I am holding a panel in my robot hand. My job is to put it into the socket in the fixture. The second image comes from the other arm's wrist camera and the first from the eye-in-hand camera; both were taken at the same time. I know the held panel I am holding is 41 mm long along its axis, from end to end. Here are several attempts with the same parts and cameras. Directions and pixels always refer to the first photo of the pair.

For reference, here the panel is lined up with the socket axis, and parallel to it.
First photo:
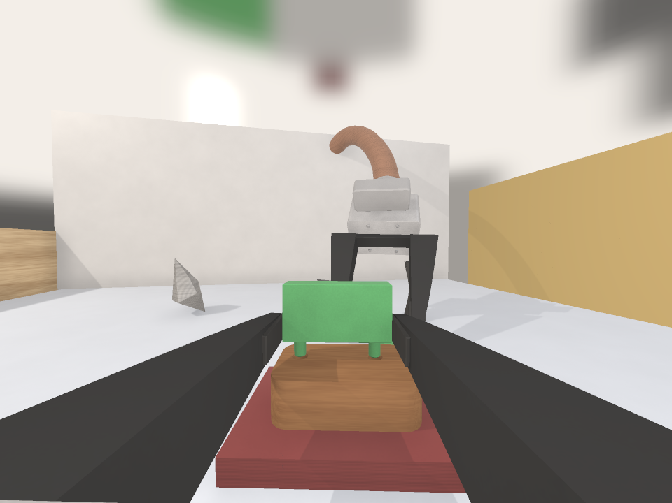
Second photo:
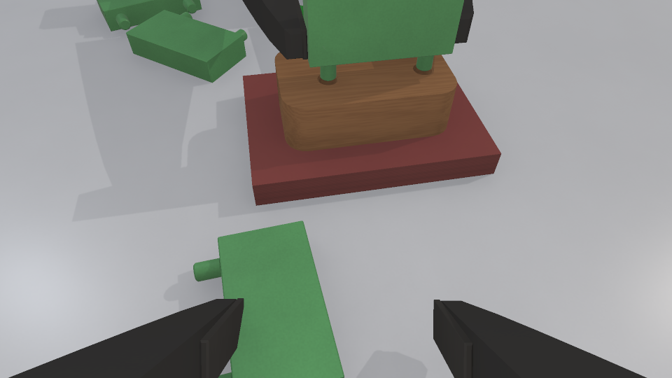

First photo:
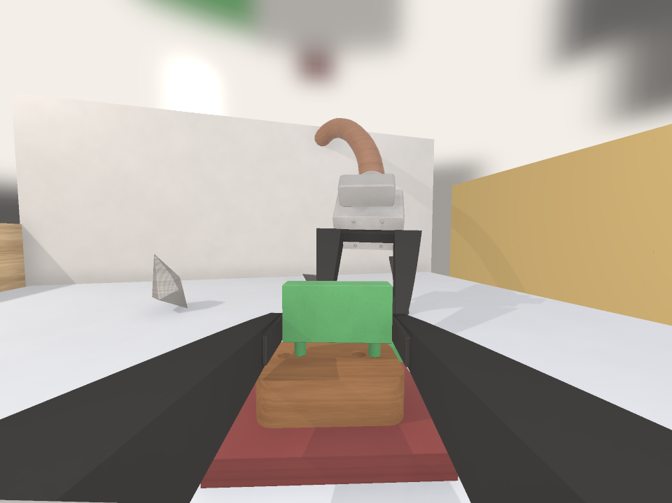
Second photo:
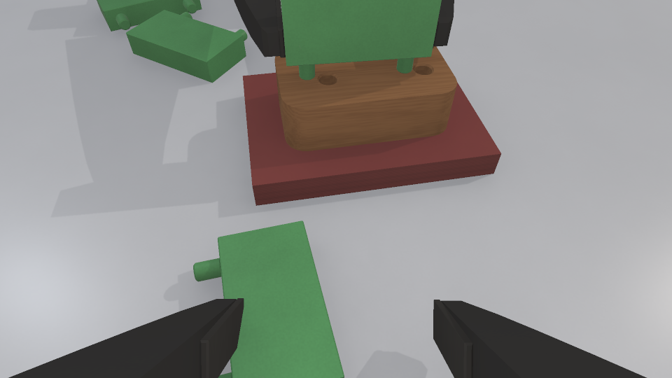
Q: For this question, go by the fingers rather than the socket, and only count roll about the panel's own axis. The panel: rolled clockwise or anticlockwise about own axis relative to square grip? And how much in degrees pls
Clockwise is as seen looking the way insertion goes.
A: 0°

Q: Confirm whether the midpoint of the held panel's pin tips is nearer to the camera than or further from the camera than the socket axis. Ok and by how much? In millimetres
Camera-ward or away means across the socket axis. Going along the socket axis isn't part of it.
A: nearer, 1.6 mm

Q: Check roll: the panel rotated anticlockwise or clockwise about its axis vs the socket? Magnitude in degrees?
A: clockwise, 3°
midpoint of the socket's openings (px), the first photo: (322, 354)

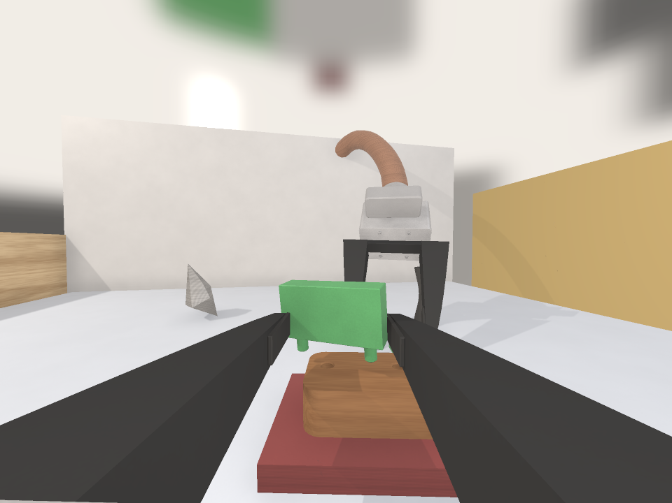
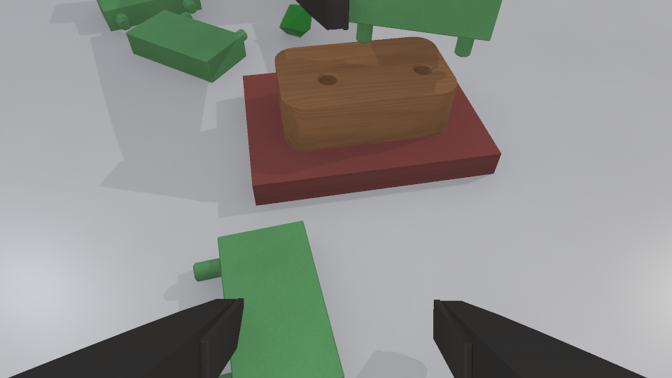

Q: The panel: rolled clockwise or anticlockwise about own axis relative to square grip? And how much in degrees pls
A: clockwise, 21°

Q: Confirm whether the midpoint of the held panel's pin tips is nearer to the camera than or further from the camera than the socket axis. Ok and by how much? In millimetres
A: nearer, 4.9 mm

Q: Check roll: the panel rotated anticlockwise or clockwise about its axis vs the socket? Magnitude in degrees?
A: clockwise, 22°
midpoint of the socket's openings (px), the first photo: (362, 365)

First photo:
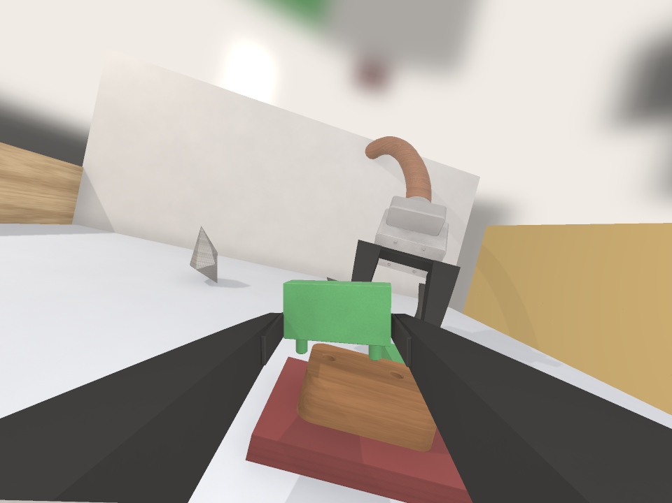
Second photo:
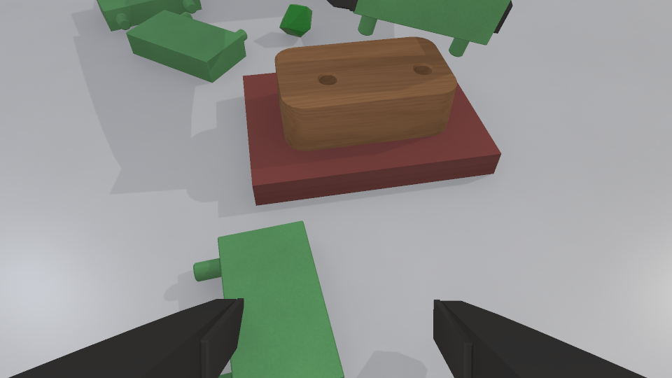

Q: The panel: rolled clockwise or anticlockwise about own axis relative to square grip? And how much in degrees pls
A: clockwise, 10°

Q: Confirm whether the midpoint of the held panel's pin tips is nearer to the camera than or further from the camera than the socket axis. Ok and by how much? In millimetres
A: nearer, 12.5 mm

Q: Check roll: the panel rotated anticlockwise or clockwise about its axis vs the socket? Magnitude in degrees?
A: clockwise, 10°
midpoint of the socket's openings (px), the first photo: (362, 365)

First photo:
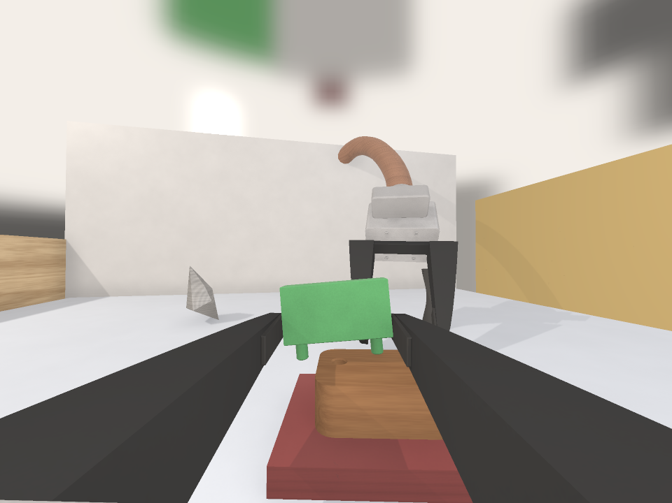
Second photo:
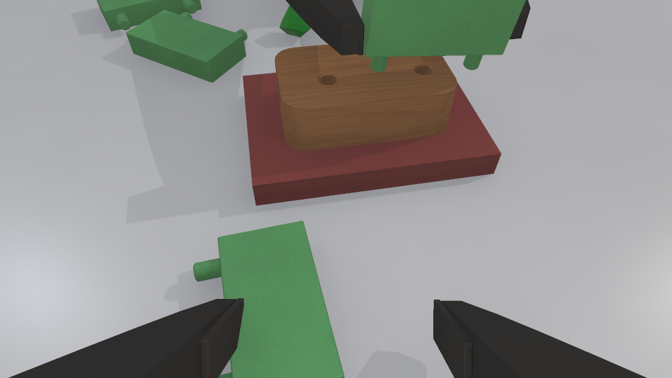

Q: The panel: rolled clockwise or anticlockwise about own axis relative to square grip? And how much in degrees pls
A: 0°

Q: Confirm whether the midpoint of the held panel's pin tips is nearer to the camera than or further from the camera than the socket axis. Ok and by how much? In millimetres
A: further, 0.7 mm

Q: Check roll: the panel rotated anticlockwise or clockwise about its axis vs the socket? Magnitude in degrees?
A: 0°
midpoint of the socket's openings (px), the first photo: (377, 361)
